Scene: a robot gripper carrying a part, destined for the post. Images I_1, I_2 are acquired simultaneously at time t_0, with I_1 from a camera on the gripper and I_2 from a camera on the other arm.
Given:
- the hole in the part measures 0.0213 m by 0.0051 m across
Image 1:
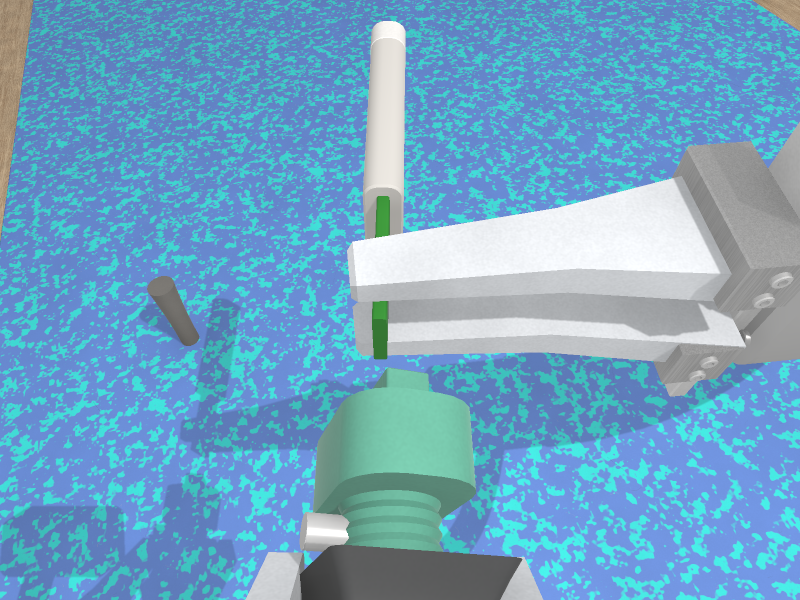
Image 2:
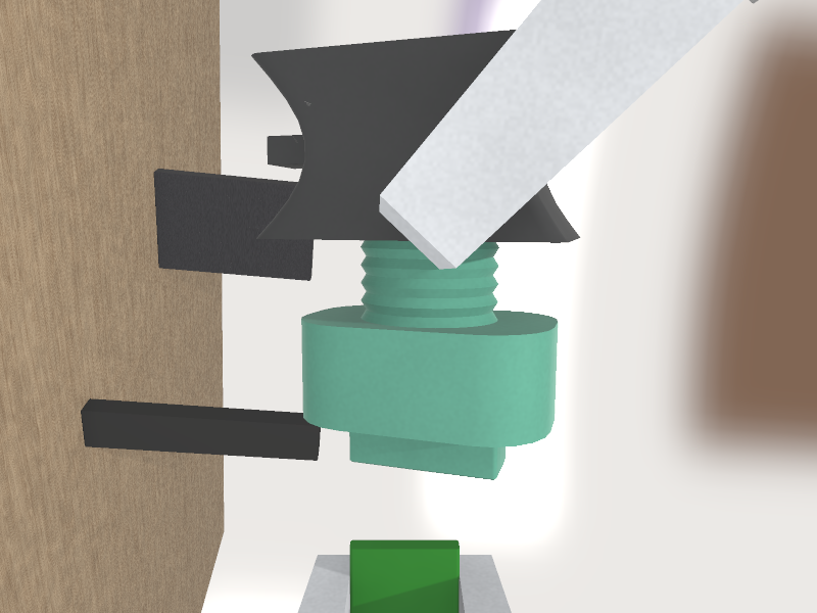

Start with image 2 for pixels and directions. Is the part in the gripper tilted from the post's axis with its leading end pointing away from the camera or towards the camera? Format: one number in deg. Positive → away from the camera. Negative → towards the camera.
1
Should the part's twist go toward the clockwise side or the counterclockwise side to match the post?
counterclockwise
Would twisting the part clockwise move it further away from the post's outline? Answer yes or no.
Yes
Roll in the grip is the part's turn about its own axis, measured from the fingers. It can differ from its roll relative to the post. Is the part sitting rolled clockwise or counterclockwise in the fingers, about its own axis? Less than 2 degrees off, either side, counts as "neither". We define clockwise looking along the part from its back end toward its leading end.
Clockwise
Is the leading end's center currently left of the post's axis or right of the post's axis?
Right
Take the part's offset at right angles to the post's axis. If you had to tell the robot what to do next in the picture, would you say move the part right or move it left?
I'd say move it left.
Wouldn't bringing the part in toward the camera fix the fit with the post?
No
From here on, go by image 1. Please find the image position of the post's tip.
(379, 340)
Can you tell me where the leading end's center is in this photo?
(389, 394)
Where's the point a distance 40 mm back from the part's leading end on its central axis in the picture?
(389, 586)
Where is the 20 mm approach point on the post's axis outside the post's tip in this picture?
(377, 416)
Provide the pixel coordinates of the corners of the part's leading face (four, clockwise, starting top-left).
(387, 366), (429, 372), (391, 419), (354, 414)
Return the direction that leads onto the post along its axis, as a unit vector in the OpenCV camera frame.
[0.01, -0.83, 0.56]
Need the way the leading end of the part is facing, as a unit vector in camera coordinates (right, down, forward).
[-0.01, -0.83, 0.56]
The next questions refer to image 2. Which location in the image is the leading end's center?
(427, 461)
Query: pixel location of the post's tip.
(404, 544)
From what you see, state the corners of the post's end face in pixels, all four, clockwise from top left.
(350, 539), (458, 539), (459, 549), (349, 549)
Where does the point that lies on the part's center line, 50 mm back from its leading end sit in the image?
(430, 167)
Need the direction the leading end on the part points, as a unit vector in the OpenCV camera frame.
[0.00, 0.99, 0.13]
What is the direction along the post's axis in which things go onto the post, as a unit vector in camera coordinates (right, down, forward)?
[0.00, 0.99, 0.11]
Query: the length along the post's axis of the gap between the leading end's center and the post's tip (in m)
0.0165 m
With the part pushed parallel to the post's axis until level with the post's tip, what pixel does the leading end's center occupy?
(427, 551)
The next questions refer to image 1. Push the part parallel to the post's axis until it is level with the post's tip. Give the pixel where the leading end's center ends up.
(390, 332)
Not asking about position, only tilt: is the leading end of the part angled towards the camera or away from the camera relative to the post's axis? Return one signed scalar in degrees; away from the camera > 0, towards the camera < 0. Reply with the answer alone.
0
